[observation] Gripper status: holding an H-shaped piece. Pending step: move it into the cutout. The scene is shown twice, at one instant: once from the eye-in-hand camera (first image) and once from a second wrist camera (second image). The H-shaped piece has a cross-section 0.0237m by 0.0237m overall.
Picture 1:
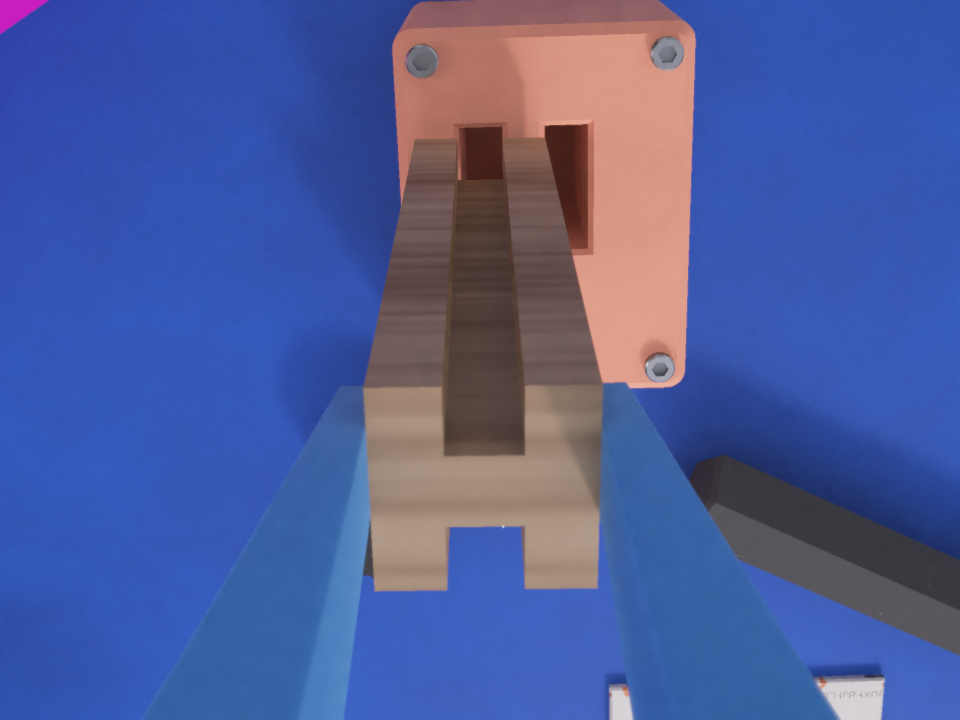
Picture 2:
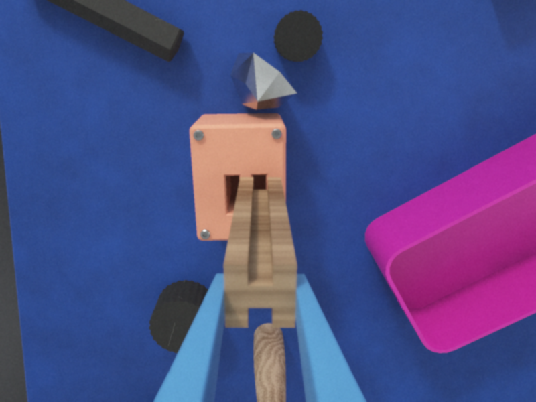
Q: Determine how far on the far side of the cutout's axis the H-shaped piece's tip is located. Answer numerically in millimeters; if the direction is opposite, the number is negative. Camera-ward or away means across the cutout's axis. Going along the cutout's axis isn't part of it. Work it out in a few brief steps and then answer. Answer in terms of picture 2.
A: Picture 2: tip at [260, 196], cutout at [246, 194]
Picture 1: tip at [480, 201], cutout at [524, 190]
Let g be the gap along the axis, d the offset away from picture 2's camera, and s the offset to the right in picture 2
s ≈ 8.3 mm
In picture 2 it looks 0.4 mm out along the axis: 0.31 g + 0.95 d - 0.05 s = 0.4
In picture 1 it looks 1.1 mm out along the axis: 0.24 g - 0.96 d - 0.11 s = 1.1
Solving: g = 5.1 mm, d = -0.8 mm
=> -0.8
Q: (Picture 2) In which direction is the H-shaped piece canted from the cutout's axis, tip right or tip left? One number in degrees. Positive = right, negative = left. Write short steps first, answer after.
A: Tip at [260, 196]
50 mm back along its center line: [260, 228]
If it were straight, that would be at [261, 230]
The difference has a component of 1.3 px left
At about 2.11 px/mm, that's 1.3 / 2.11 = 0.6 mm
Its tail end leans asin(0.6 / 50) = 1° that way, so its tip points right
=> 1
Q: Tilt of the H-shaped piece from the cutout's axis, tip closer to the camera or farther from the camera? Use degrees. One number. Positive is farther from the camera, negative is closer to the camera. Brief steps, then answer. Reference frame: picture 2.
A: If it were straight, the H-shaped piece would be seen about 19° from end-on
It's seen about 18° from end-on
Its tail end leans 19 - 18 = 1° closer to the camera, so its tip points farther from the camera
=> 1
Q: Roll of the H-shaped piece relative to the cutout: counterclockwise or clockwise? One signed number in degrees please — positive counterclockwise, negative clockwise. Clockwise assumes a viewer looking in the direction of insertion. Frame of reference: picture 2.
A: -1
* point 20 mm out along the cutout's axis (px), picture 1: [527, 218]
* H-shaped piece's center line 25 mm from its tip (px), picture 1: [481, 241]
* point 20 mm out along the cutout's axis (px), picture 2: [245, 206]
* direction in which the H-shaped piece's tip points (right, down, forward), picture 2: [-0.01, -0.31, 0.95]
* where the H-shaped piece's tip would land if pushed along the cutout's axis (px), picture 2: [260, 193]
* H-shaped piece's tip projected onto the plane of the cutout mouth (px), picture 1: [480, 194]
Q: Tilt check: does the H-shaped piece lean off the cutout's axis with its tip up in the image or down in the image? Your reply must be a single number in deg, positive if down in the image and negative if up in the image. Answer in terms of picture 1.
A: -1
